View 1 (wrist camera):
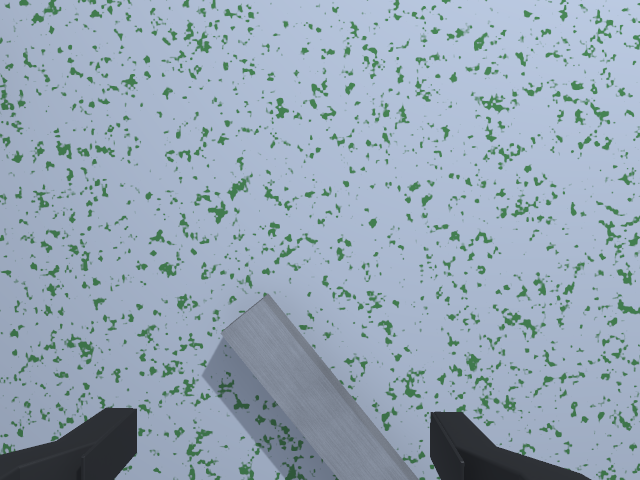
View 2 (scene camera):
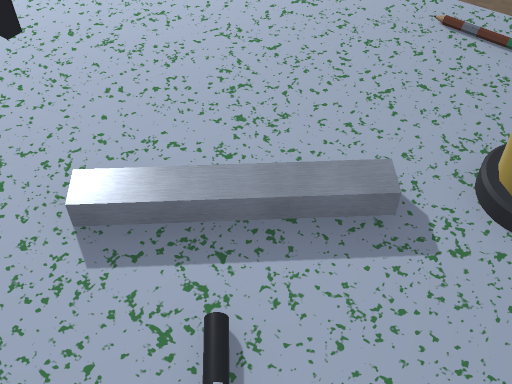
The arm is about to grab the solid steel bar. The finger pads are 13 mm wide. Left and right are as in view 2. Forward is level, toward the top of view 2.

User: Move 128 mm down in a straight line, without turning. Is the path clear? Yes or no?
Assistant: Yes
